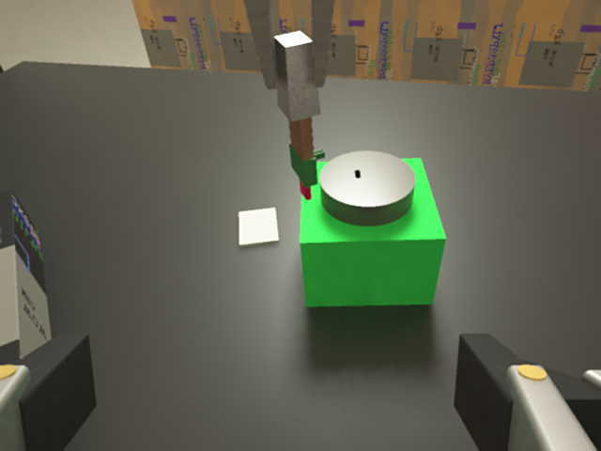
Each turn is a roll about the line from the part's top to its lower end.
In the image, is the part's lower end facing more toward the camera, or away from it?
away
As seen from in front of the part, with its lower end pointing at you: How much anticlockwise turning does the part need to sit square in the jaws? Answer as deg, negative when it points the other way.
+23
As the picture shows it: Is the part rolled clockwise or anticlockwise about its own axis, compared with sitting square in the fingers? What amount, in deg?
anticlockwise, 23 degrees
